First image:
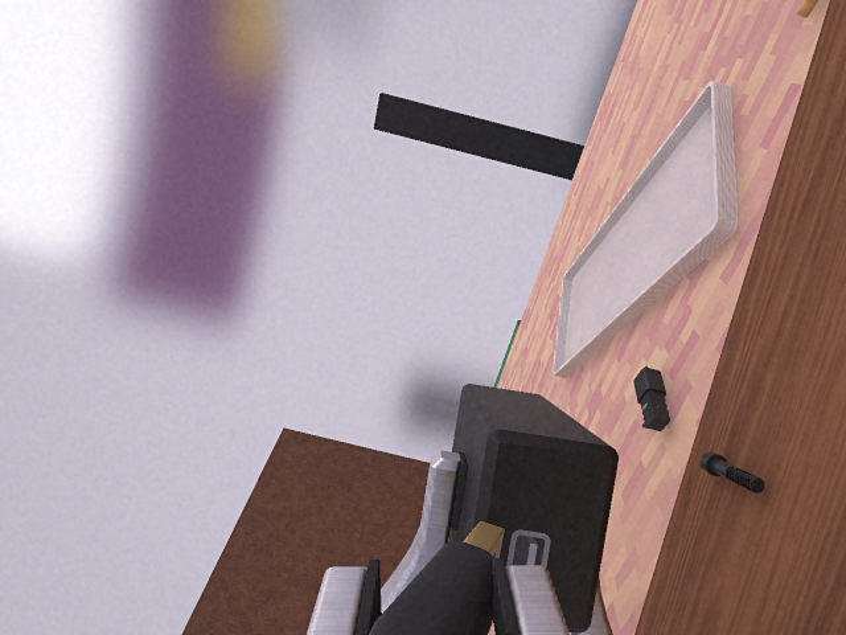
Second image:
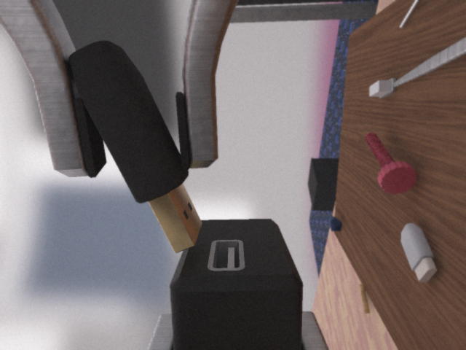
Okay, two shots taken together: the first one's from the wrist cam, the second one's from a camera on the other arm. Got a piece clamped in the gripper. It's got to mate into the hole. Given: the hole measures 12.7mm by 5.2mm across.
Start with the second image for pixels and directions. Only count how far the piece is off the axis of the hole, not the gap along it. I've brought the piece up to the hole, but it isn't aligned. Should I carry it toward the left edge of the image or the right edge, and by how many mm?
The right edge, 8 mm

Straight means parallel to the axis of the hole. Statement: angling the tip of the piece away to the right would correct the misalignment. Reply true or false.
false

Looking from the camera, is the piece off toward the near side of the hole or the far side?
Far side

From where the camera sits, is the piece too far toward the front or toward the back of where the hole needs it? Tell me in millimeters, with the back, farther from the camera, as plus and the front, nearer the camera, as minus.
+3 mm

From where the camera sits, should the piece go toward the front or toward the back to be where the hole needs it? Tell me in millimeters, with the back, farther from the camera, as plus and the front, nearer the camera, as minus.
-3 mm
